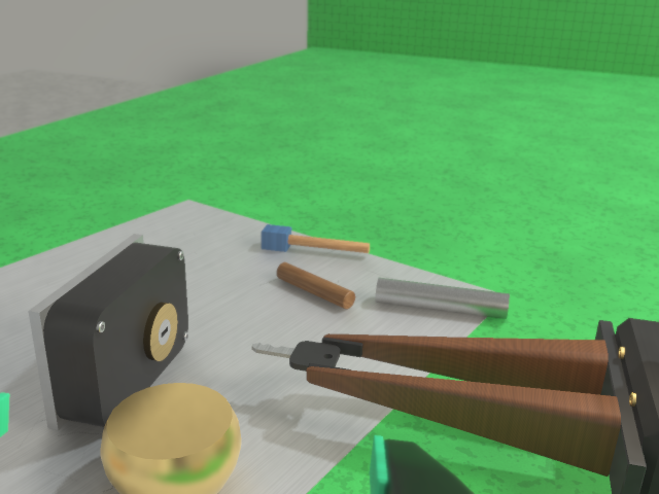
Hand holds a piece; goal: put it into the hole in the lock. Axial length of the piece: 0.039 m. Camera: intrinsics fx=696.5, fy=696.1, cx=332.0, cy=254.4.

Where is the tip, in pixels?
[252, 346]
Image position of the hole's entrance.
[164, 332]
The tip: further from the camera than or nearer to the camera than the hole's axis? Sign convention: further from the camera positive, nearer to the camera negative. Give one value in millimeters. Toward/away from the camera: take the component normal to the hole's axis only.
-0.1
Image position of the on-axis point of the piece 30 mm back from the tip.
[316, 357]
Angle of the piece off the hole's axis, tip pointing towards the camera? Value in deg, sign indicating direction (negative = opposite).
0
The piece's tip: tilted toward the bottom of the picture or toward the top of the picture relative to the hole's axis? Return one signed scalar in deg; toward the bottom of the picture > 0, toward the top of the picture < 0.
0
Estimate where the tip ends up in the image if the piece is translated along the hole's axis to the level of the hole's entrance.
[164, 332]
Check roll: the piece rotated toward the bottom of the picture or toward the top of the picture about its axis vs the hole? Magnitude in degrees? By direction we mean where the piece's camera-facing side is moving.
Unclear from this view: probably between 12 degrees up and 24 degrees down. I'd look again from closer, or from another side.
